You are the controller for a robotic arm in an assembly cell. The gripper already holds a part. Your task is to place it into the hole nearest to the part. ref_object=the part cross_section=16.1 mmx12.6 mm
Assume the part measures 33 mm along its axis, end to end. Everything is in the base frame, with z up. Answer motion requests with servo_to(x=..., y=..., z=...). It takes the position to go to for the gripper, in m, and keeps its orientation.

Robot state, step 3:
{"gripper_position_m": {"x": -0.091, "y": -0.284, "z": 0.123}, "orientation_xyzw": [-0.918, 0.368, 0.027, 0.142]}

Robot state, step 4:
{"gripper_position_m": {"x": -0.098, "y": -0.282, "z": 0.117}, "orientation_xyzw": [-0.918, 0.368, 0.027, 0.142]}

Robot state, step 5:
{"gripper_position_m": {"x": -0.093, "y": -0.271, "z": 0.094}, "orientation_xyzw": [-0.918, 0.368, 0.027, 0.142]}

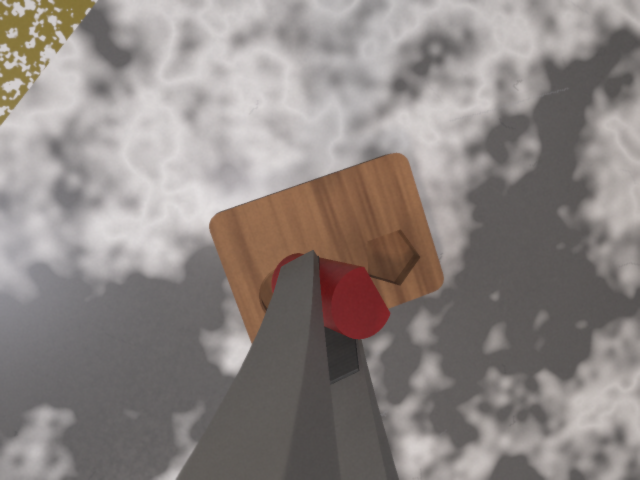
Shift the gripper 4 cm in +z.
servo_to(x=-0.093, y=-0.271, z=0.134)

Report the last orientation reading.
[-0.918, 0.368, 0.027, 0.142]
